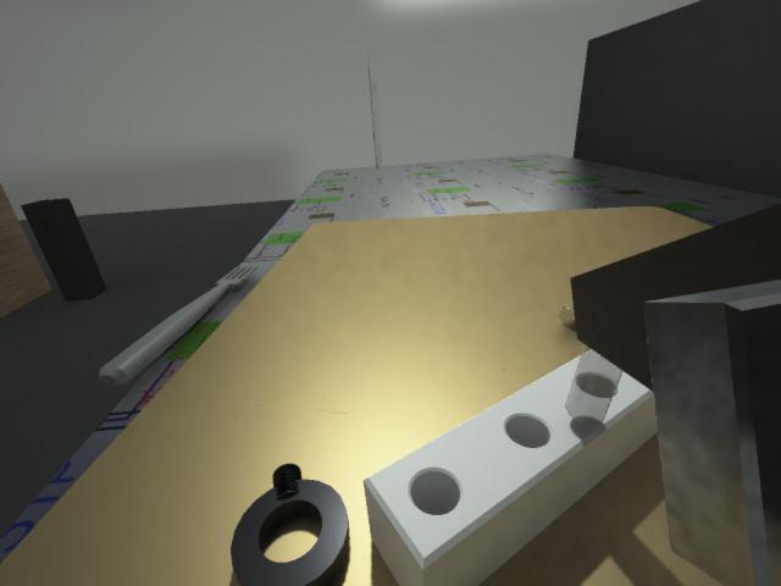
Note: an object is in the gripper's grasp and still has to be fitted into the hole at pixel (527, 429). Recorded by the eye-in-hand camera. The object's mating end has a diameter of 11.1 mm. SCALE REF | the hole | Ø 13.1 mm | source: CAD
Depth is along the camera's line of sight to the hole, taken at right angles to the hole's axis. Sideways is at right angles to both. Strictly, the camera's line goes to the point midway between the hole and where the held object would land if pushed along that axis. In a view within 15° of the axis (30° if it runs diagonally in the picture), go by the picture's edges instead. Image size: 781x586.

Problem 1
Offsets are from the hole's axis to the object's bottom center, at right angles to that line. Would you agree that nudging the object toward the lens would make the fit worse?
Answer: No

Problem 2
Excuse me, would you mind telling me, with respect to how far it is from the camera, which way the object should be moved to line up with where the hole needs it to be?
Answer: Nearer the camera

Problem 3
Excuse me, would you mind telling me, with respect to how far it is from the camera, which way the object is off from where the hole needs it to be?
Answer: Too far from the camera

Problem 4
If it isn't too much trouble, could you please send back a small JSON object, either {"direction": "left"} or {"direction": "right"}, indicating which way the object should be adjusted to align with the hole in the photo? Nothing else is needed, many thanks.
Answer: {"direction": "left"}

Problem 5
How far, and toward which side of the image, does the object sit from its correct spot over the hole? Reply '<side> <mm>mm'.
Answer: right 14.7mm

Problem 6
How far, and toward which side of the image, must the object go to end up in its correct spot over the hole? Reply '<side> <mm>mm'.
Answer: left 14.7mm

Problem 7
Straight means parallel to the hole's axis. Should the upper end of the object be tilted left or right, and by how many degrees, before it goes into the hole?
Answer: Left, 6 degrees
